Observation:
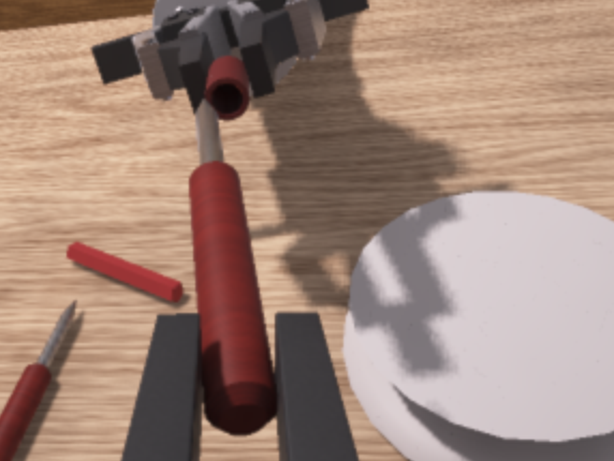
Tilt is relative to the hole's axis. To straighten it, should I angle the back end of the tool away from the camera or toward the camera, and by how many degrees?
Toward the camera, 12 degrees

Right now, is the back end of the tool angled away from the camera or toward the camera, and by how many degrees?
Away from the camera, 12 degrees

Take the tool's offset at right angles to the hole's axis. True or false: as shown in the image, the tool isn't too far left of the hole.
False

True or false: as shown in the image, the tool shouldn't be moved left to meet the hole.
True

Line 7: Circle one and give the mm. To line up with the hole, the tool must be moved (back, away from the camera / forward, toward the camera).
Back, away from the camera, 1.7 mm

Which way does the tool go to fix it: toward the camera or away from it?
Away from the camera, 1.7 mm.

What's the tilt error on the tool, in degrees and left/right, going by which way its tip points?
7° left

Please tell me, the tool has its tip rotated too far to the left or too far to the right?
Too far to the left.
